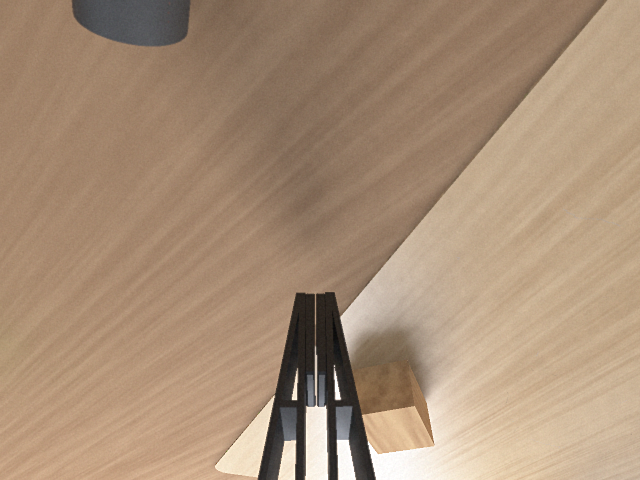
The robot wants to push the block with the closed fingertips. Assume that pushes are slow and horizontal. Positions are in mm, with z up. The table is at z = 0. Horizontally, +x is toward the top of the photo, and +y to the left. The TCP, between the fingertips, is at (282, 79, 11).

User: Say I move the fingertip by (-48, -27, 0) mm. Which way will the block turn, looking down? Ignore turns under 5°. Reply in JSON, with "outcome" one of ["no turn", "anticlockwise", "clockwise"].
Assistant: {"outcome": "clockwise"}
